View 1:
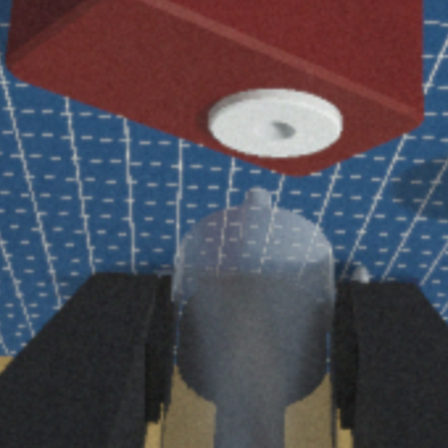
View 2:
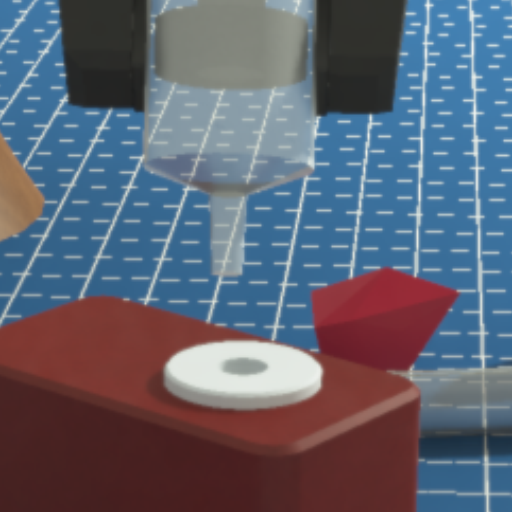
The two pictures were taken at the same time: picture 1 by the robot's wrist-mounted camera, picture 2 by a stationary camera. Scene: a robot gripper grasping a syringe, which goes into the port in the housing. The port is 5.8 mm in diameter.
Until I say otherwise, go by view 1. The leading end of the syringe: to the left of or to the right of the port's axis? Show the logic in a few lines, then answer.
Tip at (257, 196), port at (274, 131)
Gap along the axis ≈ 10.6 mm
Pushed straight in, it lands at (260, 125)
Its miss has a component of 14.5 px left
Scale that way ≈ 7.35 px/mm
Offset = 14.5 / 7.35 = 2.0 mm
Final answer: Left
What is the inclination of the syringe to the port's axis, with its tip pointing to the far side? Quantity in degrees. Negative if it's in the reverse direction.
26
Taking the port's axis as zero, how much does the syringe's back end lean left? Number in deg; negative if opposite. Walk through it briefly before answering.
Tip at (257, 196)
30 mm back along its center line: (251, 370)
If it were straight, that would be at (249, 418)
The difference has a component of 1.5 px right
At about 8.35 px/mm, that's 1.5 / 8.35 = 0.2 mm
Its back end leans asin(0.2 / 30) = 0° that way
Final answer: 0
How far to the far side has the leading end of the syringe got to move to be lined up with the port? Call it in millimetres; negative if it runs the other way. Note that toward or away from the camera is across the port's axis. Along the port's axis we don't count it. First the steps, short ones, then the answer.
View 1: tip at (257, 196), port at (274, 131)
View 2: tip at (226, 273), port at (243, 366)
Let g be the gap along the axis, d the offset away from view 1's camera, and s the offset to the right in view 1
s ≈ -2.0 mm
In view 1 it looks 8.8 mm out along the axis: 0.9 g + 0.43 d = 8.8
In view 2 it looks 10.5 mm out along the axis: 0.94 g - 0.34 d = 10.5
Solving: g = 10.6 mm, d = -1.7 mm
Final answer: 1.7
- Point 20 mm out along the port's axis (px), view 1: (270, 268)
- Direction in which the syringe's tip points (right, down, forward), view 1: [0.00, -0.70, 0.71]
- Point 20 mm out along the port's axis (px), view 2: (244, 199)
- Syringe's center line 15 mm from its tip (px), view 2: (229, 144)
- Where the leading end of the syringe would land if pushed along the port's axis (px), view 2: (226, 361)
